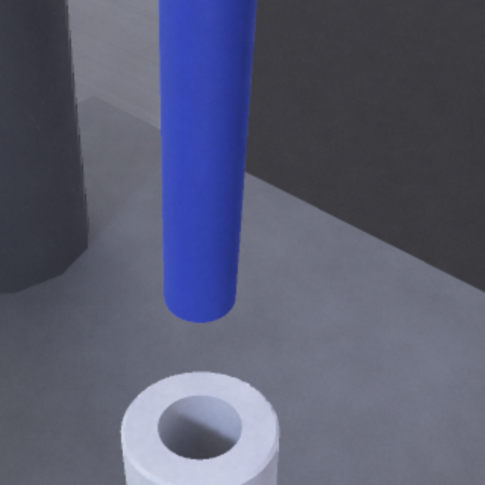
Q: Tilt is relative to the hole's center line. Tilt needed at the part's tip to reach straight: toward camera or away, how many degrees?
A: Toward, 7°
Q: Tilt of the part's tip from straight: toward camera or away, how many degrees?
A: Away, 7°
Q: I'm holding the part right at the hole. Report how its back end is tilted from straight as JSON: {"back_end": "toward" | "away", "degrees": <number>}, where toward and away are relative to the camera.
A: {"back_end": "toward", "degrees": 7}
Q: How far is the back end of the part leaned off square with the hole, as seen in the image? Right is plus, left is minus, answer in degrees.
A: 2°
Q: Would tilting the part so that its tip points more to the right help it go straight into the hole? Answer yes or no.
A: yes
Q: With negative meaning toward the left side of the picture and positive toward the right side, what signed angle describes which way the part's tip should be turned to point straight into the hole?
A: +2°
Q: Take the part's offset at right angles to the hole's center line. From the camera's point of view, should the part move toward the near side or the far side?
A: Toward the near side.
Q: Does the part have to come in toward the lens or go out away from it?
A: in
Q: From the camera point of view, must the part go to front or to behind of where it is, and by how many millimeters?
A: To front, 3.7 mm
